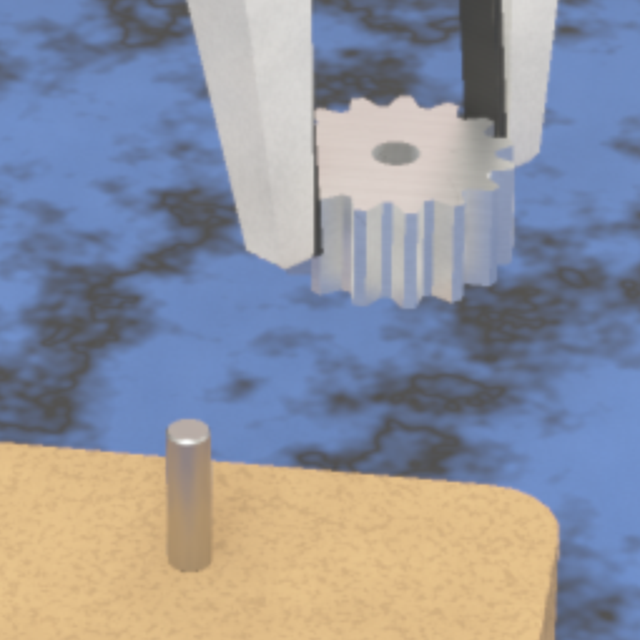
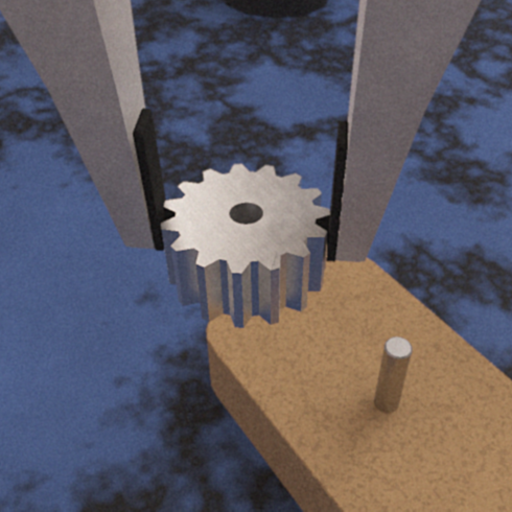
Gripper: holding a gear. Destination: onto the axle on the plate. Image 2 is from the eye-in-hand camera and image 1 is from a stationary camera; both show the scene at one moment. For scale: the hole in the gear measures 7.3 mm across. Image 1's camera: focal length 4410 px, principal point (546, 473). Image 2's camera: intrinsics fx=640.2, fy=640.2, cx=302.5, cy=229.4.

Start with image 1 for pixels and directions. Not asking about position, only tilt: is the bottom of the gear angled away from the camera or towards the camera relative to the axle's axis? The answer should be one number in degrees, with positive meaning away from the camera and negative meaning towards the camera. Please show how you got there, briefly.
If it were straight, the gear would be seen about 59° from end-on
It's seen about 60° from end-on
Its tail end leans 60 - 59 = 1° away from the camera, so its bottom points towards the camera
Answer: -1
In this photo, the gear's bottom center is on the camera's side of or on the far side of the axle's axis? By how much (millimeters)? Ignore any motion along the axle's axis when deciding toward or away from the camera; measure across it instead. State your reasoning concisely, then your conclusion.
Image 1: bottom at (394, 247), axle at (188, 429)
Image 2: bottom at (247, 267), axle at (398, 346)
Let g be the gap along the axis, d the offset away from image 1's camera, and s the offset to the right in image 1
s ≈ 30.4 mm
In image 1 it looks 26.7 mm out along the axis: 0.84 g + 0.54 d - 0.02 s = 26.7
In image 2 it looks 9.2 mm out along the axis: 0.64 g - 0.68 d + 0.36 s = 9.2
Solving: g = 19.2 mm, d = 20.7 mm
Answer: Far side, 20.7 mm
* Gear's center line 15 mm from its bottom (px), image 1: (395, 159)
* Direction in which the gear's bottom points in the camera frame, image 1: [-0.03, 0.84, 0.55]
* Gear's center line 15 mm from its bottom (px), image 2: (246, 216)
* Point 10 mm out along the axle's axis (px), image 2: (404, 319)
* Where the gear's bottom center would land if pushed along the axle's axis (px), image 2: (249, 322)
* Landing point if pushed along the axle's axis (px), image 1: (392, 355)
